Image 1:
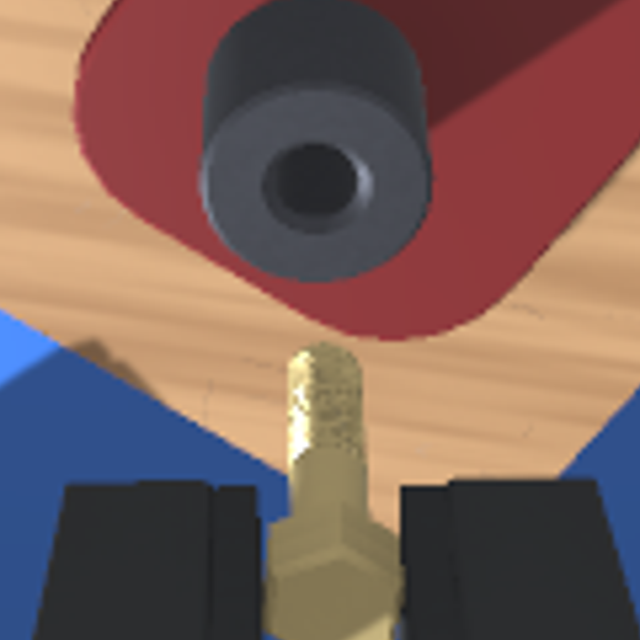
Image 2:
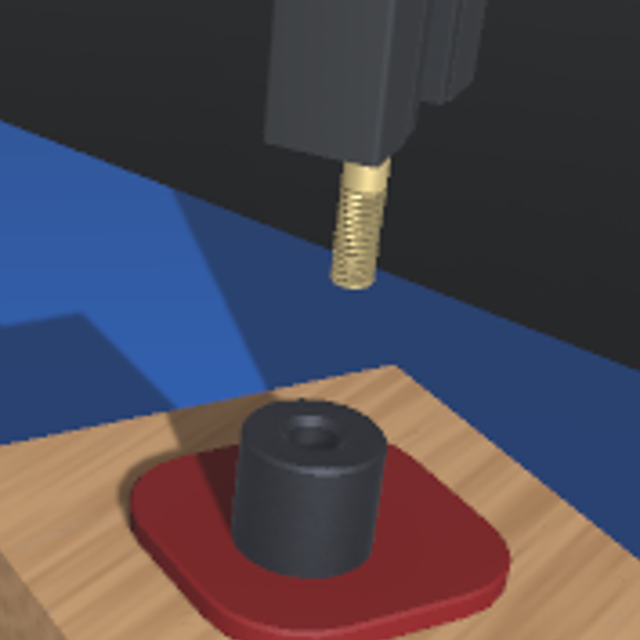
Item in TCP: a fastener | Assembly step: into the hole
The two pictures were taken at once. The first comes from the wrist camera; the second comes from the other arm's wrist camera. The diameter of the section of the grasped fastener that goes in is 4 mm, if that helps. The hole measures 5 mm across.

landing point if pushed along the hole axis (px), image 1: x=318, y=211
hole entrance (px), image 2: x=314, y=432
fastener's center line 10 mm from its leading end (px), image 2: x=365, y=174
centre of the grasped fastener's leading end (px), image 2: x=351, y=279
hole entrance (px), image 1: x=316, y=187
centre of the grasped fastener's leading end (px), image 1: x=324, y=371

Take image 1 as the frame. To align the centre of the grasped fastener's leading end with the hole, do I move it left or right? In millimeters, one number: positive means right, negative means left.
0.0
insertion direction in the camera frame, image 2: [-0.06, 0.86, 0.51]

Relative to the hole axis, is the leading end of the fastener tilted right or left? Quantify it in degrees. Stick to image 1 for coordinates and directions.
0 degrees

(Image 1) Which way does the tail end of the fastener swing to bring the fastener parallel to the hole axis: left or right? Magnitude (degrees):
0 degrees
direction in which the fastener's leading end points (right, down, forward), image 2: [-0.06, 0.86, 0.51]
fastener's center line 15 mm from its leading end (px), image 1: x=331, y=554
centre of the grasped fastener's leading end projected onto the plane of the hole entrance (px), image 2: x=331, y=437

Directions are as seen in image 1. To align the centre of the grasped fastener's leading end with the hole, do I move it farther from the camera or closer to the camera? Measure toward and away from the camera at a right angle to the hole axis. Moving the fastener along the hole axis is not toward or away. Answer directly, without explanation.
closer

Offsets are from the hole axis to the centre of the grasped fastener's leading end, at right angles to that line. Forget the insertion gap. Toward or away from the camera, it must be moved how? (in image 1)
Toward the camera
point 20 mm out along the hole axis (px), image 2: x=338, y=236
